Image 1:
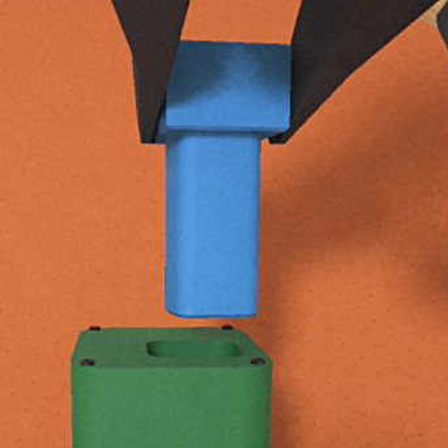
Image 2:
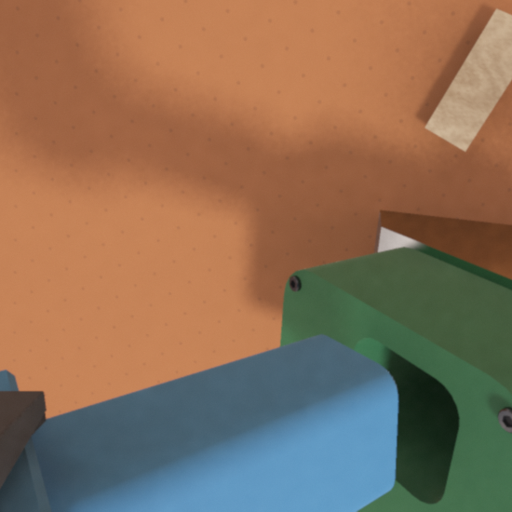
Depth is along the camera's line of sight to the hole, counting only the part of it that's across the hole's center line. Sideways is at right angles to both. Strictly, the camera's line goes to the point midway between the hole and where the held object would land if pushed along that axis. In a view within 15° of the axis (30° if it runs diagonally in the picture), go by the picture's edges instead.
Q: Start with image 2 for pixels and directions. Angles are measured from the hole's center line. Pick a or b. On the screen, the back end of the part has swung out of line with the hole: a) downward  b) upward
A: b
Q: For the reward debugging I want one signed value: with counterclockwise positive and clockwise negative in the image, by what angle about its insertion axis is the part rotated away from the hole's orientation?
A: 8°
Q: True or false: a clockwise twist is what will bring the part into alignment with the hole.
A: True
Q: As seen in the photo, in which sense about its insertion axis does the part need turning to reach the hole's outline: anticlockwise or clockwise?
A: clockwise
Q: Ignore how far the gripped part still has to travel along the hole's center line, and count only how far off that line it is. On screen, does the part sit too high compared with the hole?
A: Yes
